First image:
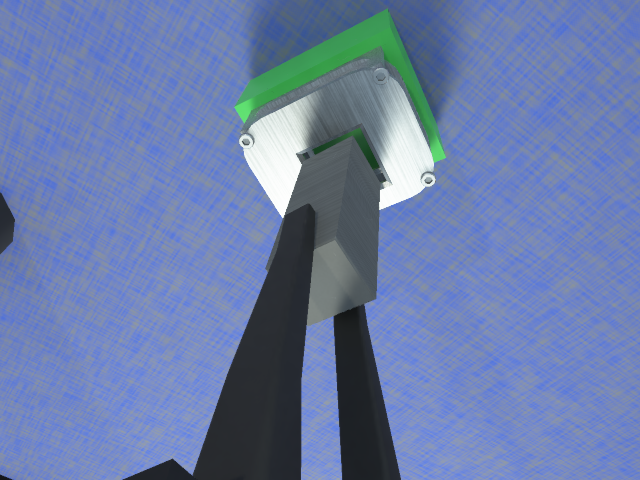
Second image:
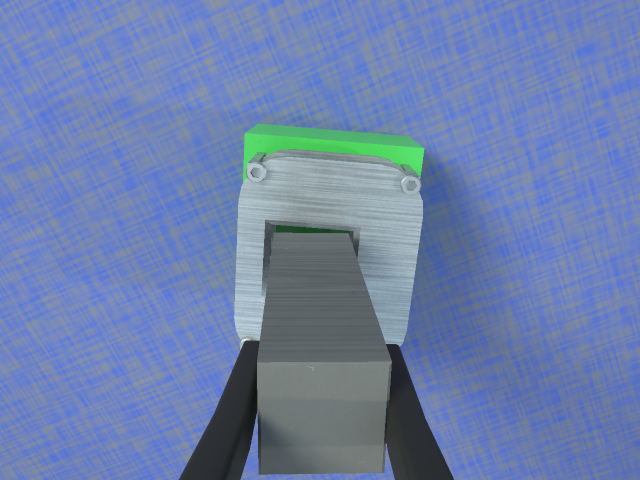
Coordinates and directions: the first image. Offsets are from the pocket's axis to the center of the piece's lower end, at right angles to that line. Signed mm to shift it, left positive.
-1.1 mm
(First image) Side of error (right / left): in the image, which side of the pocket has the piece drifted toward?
Left
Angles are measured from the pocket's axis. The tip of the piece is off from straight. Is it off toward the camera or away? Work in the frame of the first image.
away
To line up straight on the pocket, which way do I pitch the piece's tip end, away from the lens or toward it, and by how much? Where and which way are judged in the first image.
Toward the lens, 2.7°
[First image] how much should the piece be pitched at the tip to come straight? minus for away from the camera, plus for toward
+2.7°
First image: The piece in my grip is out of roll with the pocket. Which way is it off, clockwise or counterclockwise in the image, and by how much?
Counterclockwise, by 3.4°.
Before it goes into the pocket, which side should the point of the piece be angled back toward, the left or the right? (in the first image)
It should be angled back toward the left.
